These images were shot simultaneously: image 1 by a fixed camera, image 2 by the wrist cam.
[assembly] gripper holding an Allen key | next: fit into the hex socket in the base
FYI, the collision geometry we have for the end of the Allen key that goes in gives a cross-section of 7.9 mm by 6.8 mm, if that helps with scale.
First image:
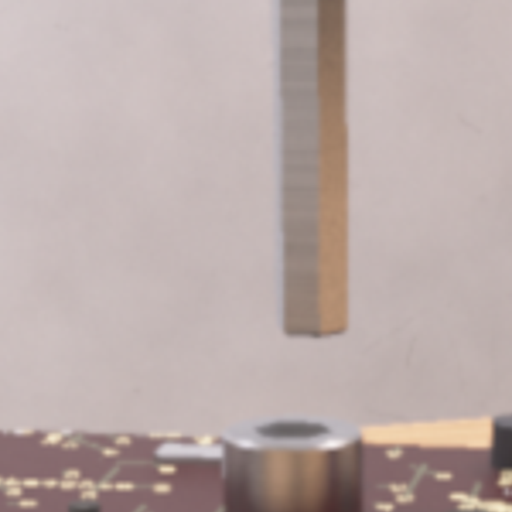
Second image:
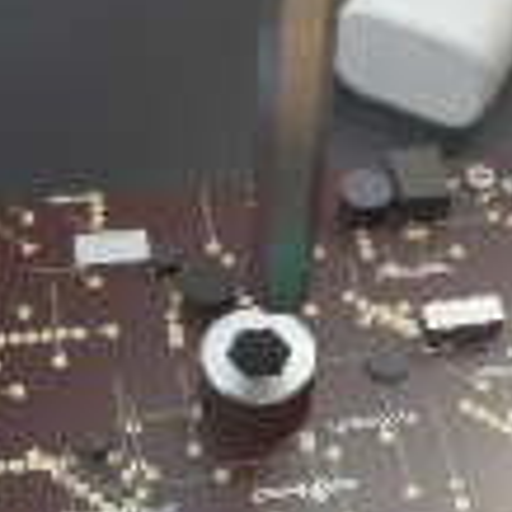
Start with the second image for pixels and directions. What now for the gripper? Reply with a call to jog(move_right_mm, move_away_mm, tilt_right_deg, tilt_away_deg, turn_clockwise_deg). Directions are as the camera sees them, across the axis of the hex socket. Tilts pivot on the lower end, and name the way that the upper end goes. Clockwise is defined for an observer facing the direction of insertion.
jog(-1.8, -1.2, 0, 0, -7)
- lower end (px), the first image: (311, 331)
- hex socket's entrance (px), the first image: (292, 430)
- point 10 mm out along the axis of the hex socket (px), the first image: (291, 335)
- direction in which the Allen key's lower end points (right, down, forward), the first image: [0.02, 0.95, 0.32]
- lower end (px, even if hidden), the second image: (279, 295)
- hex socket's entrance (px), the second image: (259, 352)
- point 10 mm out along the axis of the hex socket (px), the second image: (263, 303)
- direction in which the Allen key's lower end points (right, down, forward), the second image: [0.01, 0.77, 0.64]
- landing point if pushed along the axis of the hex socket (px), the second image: (274, 346)
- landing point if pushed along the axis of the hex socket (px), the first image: (312, 429)
